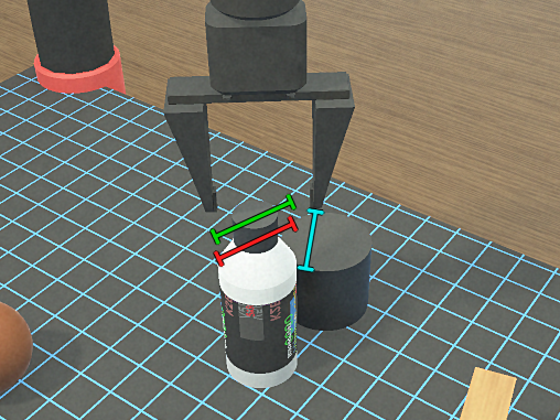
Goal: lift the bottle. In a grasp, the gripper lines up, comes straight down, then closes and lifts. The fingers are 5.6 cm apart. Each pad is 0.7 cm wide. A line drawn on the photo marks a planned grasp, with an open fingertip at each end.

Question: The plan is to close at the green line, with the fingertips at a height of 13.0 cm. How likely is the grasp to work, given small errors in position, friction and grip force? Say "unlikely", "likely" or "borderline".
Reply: likely
